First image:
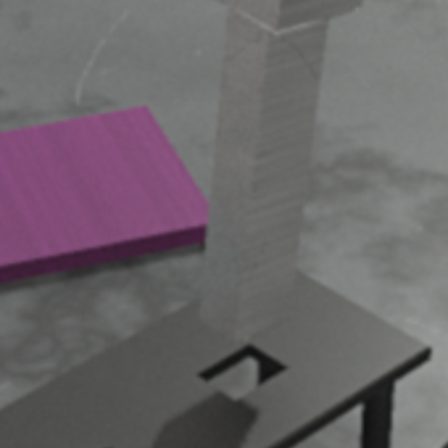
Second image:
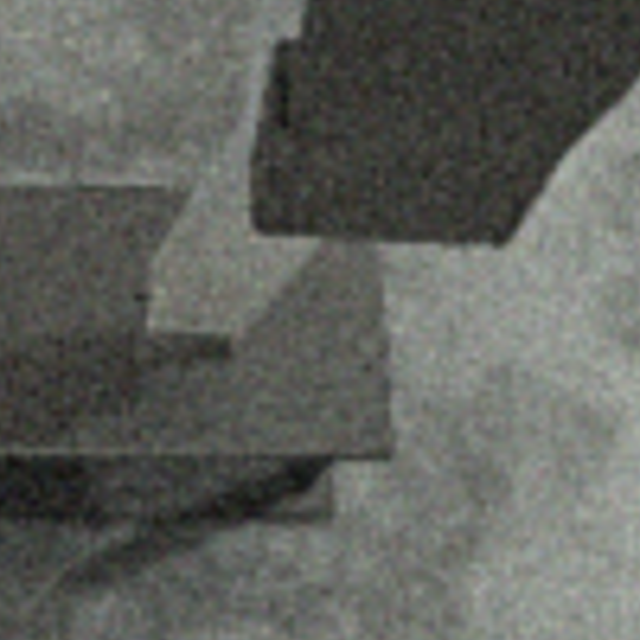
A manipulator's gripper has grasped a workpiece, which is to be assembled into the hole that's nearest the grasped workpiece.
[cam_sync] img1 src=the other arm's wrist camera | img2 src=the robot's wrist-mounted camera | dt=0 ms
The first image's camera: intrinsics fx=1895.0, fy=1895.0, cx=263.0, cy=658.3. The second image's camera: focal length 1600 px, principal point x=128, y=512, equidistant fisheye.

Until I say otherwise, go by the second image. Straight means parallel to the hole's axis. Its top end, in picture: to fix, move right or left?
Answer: left
